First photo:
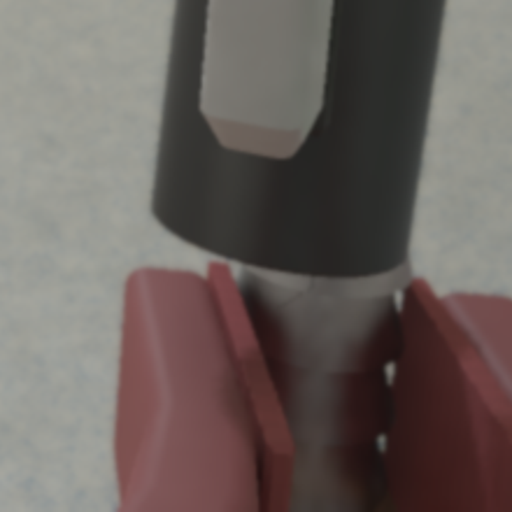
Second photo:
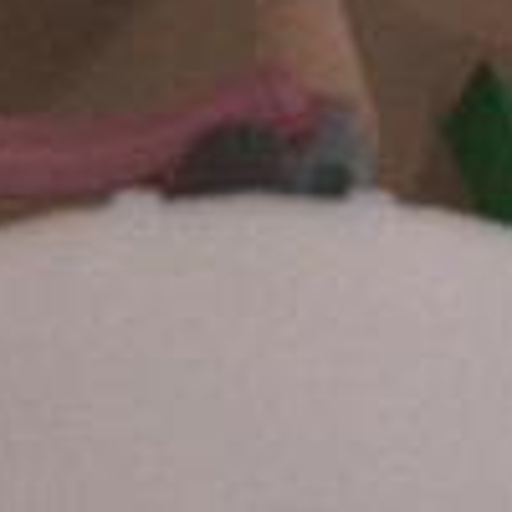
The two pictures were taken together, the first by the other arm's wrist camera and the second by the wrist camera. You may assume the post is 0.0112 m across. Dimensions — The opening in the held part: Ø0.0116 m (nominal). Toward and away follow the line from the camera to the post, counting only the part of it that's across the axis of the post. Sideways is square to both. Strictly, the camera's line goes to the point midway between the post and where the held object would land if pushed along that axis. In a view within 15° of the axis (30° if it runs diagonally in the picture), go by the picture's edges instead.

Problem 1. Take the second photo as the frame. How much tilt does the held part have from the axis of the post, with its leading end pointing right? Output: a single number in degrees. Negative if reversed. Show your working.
Leading end at [237, 178]
10 mm back along its center line: [244, 205]
If it were straight, that would be at [236, 203]
The difference has a component of 7.9 px right
At about 9.27 px/mm, that's 7.9 / 9.27 = 0.9 mm
Its rear end leans asin(0.9 / 10) = 5° that way, so its leading end points left
So: -5

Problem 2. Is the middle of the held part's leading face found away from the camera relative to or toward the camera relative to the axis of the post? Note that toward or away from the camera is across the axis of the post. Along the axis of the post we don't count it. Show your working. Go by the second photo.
The second photo: leading end at [237, 178], post at [327, 183]
The first photo: leading end at [274, 231], post at [326, 189]
Let g be the gap along the axis, d the offset away from the second photo's camera, and s the offset to the right in the second photo
s ≈ -10.2 mm
In the second photo it looks -2.2 mm out along the axis: 0.28 g + 0.96 d + 0.09 s = -2.2
In the first photo it looks -2.8 mm out along the axis: 0.94 g - 0.03 d + 0.35 s = -2.8
Solving: g = 0.8 mm, d = -1.6 mm
So: toward
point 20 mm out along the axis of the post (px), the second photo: [336, 236]
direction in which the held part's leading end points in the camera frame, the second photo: [-0.10, -0.26, 0.96]
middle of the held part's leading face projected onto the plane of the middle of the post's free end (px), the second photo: [237, 176]
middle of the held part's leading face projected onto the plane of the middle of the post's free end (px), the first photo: [273, 243]

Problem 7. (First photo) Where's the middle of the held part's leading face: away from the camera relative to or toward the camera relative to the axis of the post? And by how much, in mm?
toward, 10.0 mm

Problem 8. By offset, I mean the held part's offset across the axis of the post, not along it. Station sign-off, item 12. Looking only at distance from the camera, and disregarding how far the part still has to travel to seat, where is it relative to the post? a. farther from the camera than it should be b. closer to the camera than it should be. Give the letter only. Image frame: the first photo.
b

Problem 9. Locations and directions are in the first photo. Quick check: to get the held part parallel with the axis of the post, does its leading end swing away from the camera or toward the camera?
away

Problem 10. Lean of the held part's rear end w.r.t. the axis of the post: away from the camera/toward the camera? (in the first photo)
away
